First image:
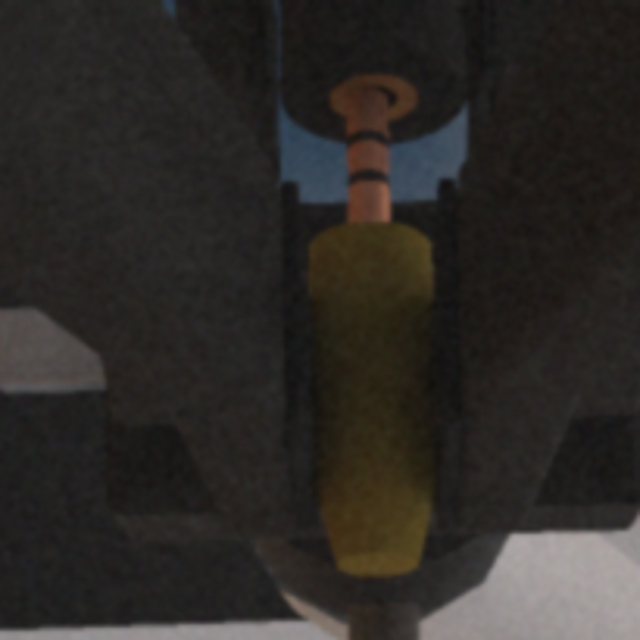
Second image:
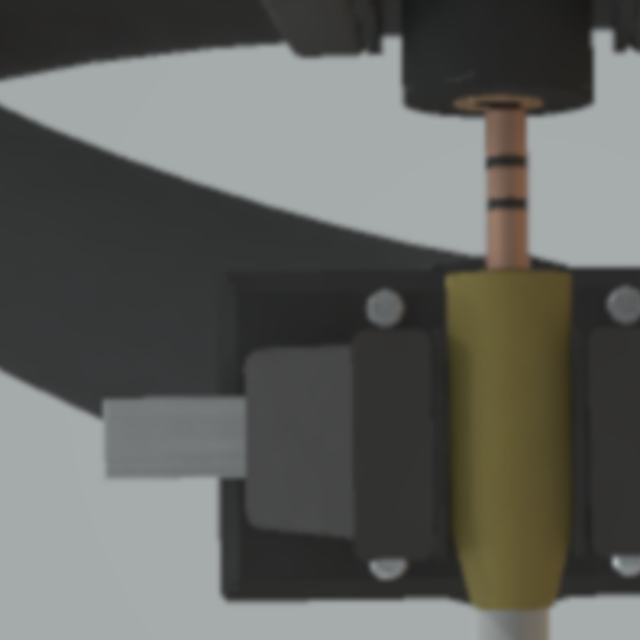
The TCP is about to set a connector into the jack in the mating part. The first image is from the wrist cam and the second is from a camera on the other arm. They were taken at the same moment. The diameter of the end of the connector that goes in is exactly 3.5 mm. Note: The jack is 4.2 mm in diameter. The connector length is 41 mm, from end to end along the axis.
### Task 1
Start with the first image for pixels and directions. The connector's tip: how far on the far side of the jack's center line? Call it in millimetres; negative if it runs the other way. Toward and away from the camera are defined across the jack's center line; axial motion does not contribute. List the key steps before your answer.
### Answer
The first image: tip at (366,94), jack at (373,98)
The second image: tip at (505,107), jack at (498,103)
Let g be the gap along the axis, d the offset away from the first image's camera, and s the offset to the right in the first image
s ≈ -0.6 mm
In the first image it looks -0.3 mm out along the axis: 0.87 g + 0.5 d = -0.3
In the second image it looks 0.3 mm out along the axis: 0.99 g - 0.16 d = 0.3
Solving: g = 0.2 mm, d = -0.9 mm
Final answer: -0.9
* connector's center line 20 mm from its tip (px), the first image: (371,317)
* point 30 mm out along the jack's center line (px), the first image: (382,434)
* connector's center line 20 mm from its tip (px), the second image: (509,348)
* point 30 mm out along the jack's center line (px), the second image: (503,468)
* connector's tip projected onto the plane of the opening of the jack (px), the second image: (505,105)
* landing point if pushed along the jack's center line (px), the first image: (366,92)

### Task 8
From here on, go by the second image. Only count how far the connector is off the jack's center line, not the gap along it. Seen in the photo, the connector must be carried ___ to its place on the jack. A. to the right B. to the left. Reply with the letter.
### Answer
B

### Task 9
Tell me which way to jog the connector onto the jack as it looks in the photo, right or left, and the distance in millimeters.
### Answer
Left, 0.6 millimeters
